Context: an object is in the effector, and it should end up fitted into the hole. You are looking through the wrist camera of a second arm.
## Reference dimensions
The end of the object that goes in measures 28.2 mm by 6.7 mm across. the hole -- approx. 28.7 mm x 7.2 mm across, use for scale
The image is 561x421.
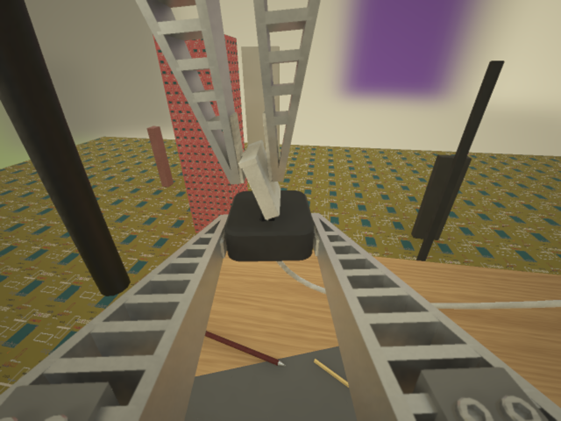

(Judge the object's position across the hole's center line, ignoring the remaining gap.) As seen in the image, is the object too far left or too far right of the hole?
Too far right

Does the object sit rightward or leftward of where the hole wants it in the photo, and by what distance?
Rightward, 3 mm

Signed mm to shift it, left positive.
3 mm

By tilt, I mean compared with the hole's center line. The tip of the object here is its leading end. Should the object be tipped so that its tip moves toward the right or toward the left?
Its tip should move toward the left.

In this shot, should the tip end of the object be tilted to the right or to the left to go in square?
It should be tilted to the left.

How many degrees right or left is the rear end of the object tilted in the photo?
20° left.

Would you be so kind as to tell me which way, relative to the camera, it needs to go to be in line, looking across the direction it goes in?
Away from the camera
